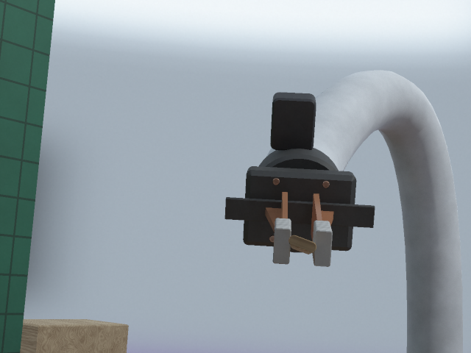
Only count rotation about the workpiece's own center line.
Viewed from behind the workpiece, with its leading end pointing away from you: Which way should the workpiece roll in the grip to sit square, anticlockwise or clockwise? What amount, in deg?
17.2° clockwise
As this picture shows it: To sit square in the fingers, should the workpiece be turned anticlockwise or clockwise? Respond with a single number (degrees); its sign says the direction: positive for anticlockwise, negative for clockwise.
17.2
